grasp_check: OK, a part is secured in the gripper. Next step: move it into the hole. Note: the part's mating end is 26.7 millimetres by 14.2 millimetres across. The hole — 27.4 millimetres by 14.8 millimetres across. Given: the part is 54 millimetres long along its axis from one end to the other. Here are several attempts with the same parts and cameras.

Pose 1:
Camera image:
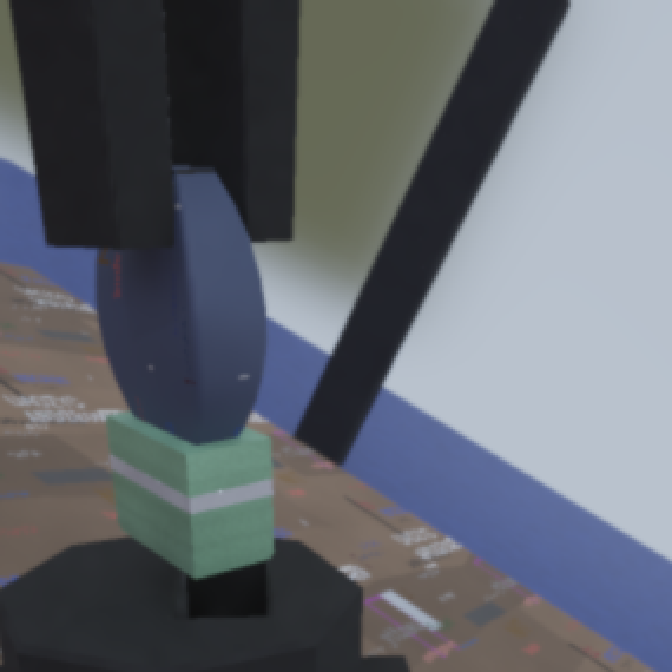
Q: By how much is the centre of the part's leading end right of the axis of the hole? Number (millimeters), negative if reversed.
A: -4.6
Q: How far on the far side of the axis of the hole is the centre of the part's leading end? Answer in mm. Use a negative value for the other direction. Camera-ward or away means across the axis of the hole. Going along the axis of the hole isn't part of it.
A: -1.9
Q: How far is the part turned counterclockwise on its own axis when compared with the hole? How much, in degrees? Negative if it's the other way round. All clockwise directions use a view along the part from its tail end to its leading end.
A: 32
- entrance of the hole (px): (222, 582)
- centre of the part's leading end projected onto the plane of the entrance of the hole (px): (195, 588)

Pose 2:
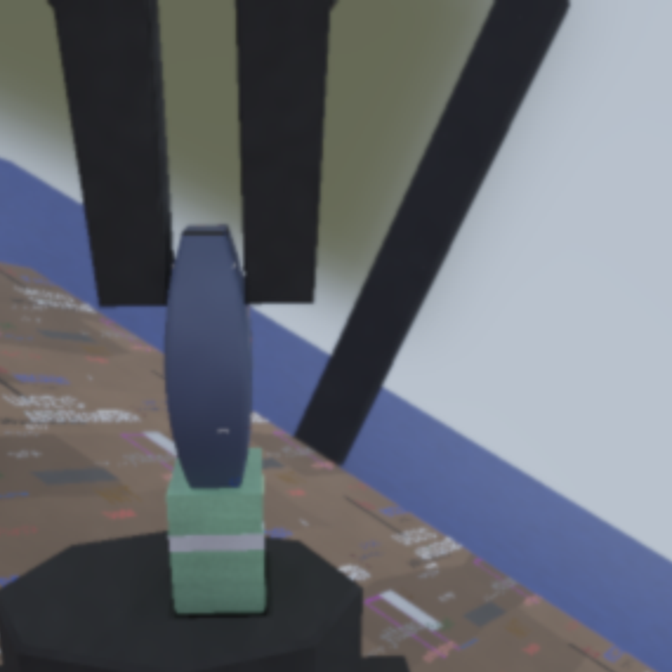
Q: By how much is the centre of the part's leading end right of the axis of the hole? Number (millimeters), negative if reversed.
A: 0.0
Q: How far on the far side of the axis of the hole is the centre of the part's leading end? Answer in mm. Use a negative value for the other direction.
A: 0.0
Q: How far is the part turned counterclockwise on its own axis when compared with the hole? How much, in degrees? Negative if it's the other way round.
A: 0
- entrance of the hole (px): (222, 582)
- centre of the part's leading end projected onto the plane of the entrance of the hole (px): (222, 582)

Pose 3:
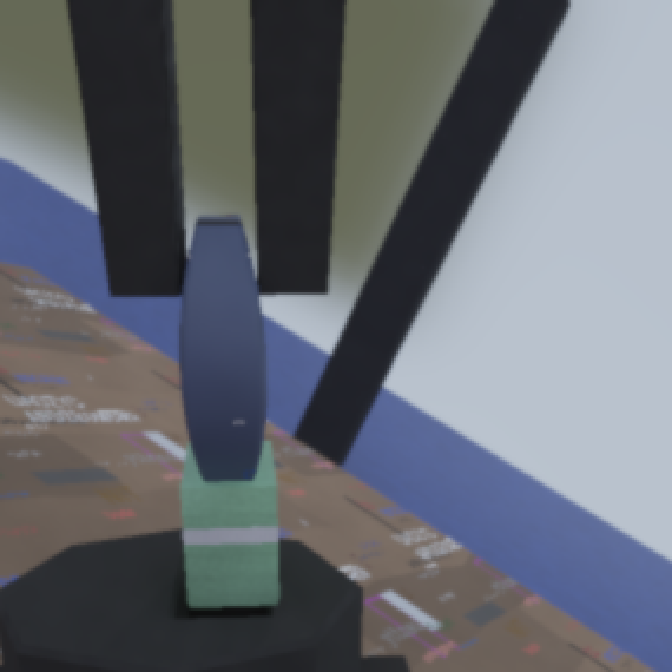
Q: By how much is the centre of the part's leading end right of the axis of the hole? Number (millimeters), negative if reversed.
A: 1.9
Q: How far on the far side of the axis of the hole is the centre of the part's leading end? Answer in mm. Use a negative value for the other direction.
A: -0.7
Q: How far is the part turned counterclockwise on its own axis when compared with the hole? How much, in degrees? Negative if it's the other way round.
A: 1
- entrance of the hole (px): (222, 582)
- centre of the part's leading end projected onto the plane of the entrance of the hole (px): (234, 583)

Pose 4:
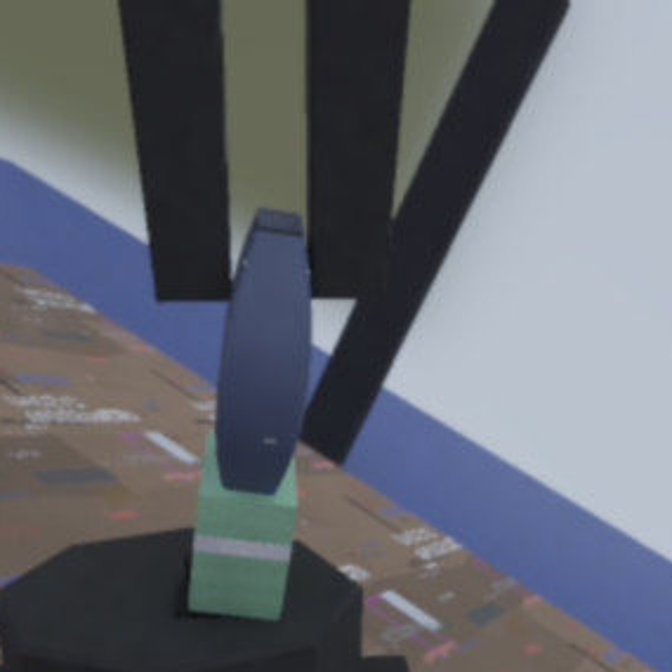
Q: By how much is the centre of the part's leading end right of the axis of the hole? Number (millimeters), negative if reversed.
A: 2.2
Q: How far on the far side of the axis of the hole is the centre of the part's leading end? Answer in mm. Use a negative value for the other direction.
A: -3.6
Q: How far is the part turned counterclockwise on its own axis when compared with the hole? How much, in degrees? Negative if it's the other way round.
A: 0
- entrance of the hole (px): (222, 582)
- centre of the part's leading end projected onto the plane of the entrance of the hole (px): (236, 590)

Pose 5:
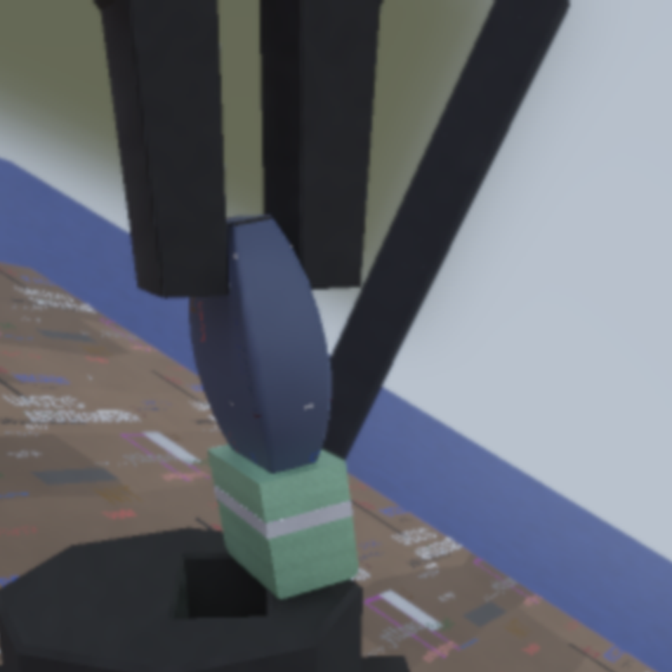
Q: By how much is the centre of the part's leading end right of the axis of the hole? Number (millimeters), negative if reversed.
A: 11.5
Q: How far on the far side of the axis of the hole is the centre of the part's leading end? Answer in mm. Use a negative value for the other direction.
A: 3.4
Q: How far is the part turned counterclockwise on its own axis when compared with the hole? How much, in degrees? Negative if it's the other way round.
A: 20
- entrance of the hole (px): (222, 582)
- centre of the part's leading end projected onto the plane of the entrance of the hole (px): (289, 573)
